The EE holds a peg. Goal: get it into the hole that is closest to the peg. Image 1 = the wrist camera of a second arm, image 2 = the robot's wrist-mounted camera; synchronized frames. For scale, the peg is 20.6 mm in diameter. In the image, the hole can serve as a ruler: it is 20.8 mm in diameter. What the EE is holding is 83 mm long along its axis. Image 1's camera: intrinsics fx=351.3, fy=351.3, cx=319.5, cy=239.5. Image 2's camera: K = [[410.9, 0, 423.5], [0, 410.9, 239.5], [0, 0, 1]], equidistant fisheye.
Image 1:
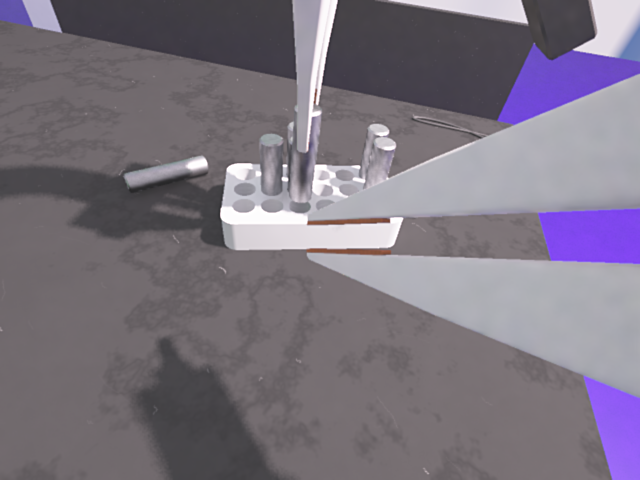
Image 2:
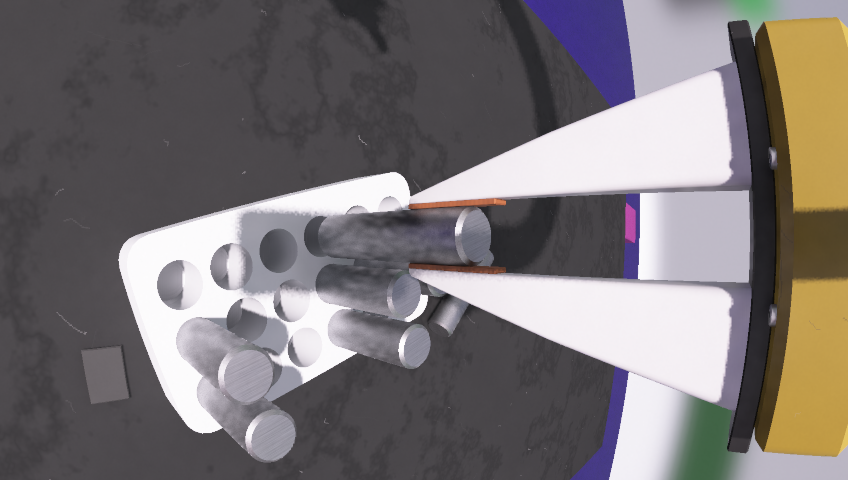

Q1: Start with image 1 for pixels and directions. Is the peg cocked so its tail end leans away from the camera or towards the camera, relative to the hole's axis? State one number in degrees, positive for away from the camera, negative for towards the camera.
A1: 0

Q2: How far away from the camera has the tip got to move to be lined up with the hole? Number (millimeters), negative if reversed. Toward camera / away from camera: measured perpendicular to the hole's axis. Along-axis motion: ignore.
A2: 0.1
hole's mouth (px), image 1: (299, 206)
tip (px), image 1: (300, 196)
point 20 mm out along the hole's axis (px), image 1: (300, 188)
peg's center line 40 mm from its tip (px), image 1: (303, 158)
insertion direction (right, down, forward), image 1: [-0.09, 0.71, 0.70]
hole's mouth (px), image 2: (321, 236)
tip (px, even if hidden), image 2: (334, 236)
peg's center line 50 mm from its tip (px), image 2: (407, 236)
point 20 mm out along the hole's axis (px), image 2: (345, 236)
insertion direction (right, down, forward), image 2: [-0.75, -0.01, 0.66]
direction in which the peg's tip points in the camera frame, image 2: [-0.74, -0.01, 0.68]
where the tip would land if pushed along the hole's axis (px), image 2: (321, 236)
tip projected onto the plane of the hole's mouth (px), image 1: (299, 206)
